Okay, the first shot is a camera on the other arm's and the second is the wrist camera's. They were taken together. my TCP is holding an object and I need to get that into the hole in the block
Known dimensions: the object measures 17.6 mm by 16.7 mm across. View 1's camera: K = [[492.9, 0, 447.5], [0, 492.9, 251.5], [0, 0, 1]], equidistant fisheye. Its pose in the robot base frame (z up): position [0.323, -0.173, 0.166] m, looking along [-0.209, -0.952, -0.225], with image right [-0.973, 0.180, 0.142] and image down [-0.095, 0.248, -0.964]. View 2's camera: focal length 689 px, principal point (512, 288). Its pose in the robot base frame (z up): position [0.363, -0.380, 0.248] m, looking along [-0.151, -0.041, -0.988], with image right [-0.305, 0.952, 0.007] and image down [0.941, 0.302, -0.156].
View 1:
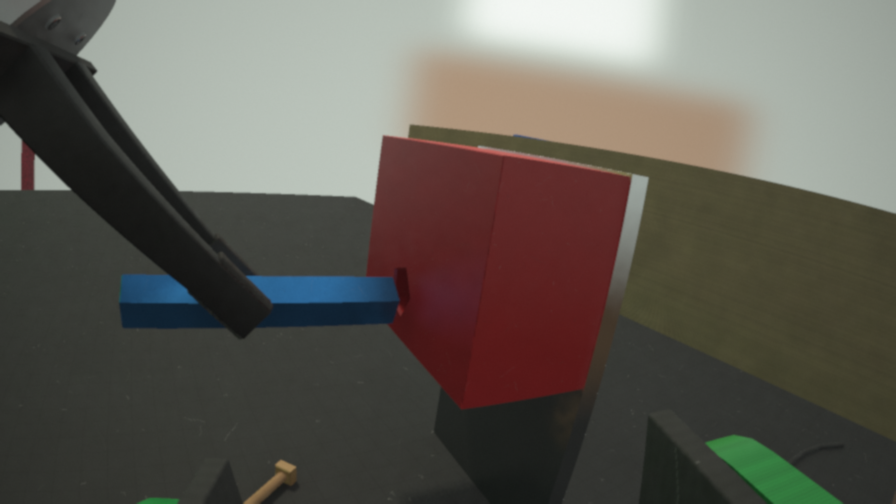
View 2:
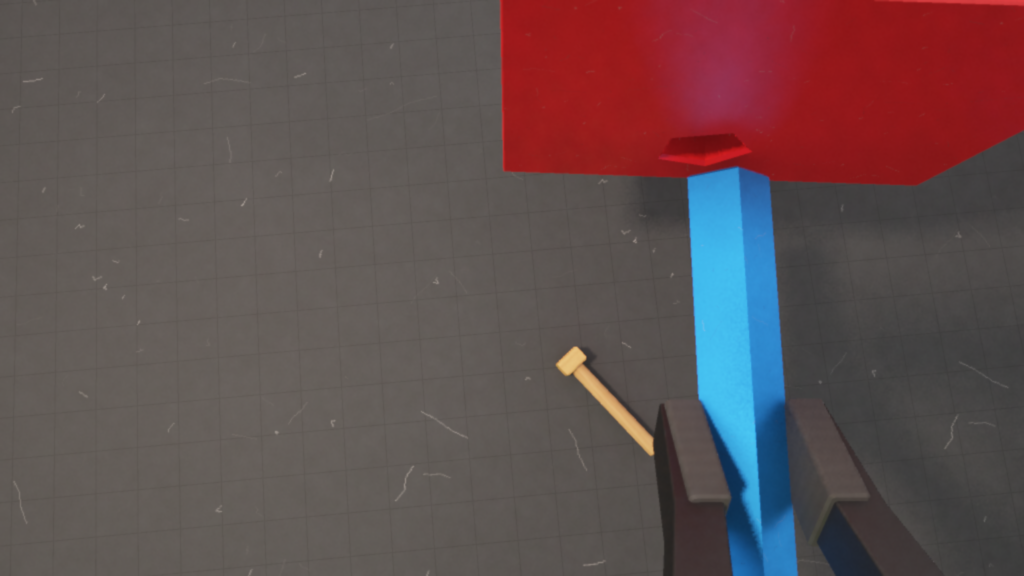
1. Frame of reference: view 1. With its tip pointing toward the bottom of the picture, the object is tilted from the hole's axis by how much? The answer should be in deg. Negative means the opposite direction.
0
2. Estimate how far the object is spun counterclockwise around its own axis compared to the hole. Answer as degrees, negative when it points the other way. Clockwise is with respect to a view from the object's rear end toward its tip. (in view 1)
18
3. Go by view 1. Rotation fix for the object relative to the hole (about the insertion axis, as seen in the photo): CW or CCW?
CW
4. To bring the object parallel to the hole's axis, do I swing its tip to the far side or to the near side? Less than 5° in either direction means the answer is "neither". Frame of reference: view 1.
neither
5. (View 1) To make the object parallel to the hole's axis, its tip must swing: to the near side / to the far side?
near side
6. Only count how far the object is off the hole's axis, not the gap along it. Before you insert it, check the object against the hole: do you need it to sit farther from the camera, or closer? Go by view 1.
Farther
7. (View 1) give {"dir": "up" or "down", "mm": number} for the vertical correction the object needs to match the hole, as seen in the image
{"dir": "up", "mm": 4.0}
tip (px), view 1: (390, 299)
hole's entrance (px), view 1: (400, 289)
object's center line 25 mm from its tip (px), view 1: (327, 301)
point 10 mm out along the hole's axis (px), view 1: (376, 289)
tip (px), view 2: (724, 179)
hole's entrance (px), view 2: (703, 150)
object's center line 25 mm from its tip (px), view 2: (730, 292)
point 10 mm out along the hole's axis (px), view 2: (703, 194)
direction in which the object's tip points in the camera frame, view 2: [-0.01, -0.99, 0.16]
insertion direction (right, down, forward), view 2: [0.03, -0.99, 0.16]
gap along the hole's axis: 5.7 mm
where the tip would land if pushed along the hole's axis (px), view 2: (723, 154)
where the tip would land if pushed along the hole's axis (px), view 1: (404, 299)
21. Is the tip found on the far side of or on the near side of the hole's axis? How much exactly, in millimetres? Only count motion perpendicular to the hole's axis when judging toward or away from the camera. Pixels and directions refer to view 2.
3.7 mm to the far side
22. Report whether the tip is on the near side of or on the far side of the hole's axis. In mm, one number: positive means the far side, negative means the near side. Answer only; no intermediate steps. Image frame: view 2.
3.7
